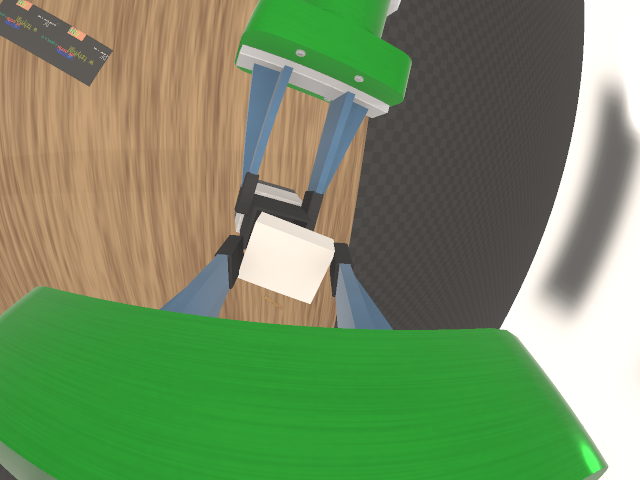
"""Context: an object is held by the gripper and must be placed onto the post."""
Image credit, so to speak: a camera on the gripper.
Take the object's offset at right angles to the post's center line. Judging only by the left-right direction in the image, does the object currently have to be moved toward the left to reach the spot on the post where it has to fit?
Yes

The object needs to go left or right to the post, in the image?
Left

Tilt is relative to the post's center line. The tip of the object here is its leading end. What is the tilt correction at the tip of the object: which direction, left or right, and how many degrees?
Left, 13°

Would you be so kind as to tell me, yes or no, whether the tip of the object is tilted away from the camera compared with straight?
Yes

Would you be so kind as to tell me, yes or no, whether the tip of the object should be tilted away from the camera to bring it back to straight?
No

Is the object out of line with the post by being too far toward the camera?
No

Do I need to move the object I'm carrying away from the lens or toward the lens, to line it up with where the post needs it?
I need to move it toward the lens.

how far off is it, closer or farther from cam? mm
farther, 0.9 mm

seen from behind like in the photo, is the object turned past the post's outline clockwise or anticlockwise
clockwise

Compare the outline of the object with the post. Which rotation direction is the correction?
Counterclockwise

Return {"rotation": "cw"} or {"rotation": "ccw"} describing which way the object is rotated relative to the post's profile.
{"rotation": "cw"}

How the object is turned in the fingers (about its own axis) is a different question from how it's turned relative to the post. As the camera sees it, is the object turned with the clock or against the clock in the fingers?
with

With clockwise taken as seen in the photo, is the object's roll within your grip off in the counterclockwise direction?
No

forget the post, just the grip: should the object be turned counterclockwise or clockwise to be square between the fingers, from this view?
counterclockwise
